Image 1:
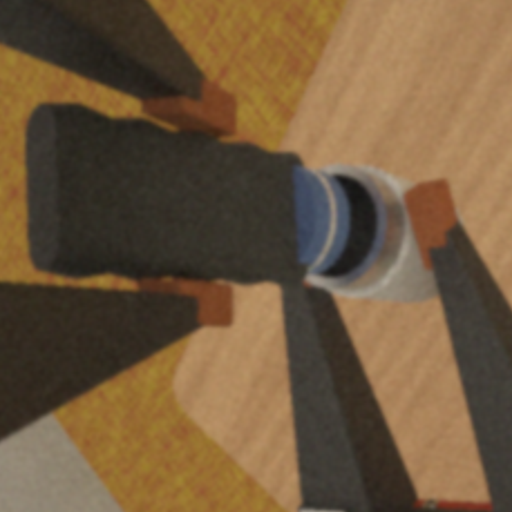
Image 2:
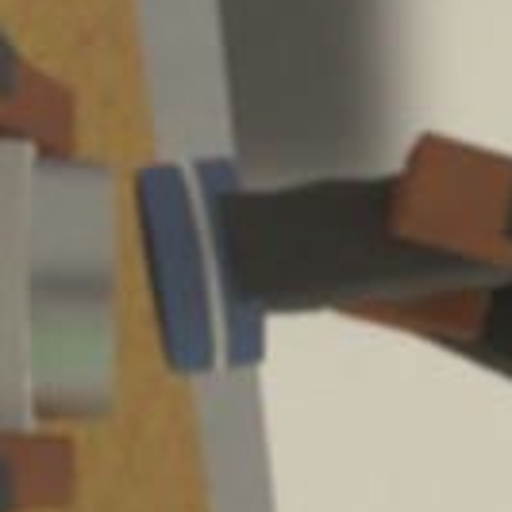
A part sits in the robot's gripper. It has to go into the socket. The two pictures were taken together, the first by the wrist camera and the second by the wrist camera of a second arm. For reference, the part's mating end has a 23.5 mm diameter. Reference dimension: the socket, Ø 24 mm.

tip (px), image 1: (313, 223)
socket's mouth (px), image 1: (333, 226)
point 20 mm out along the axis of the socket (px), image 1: (276, 212)
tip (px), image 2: (152, 274)
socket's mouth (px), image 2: (112, 292)
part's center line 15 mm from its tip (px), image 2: (284, 255)
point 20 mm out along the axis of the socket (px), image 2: (293, 299)
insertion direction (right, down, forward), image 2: [-0.97, 0.00, -0.24]
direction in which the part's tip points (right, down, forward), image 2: [-0.96, 0.18, -0.22]
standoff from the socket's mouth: 4.3 mm
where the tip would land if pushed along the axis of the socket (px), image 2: (112, 272)
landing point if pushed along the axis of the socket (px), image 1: (324, 225)

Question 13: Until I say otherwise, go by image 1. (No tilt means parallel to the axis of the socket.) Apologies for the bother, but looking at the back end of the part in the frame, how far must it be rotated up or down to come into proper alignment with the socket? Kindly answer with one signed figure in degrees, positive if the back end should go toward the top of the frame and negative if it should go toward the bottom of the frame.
+4°

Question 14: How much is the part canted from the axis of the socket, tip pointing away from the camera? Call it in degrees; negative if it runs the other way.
-10

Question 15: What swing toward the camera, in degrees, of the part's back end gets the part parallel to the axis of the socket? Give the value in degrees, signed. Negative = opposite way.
+10

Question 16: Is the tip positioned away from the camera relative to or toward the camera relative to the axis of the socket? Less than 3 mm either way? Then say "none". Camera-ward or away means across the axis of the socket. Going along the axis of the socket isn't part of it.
none
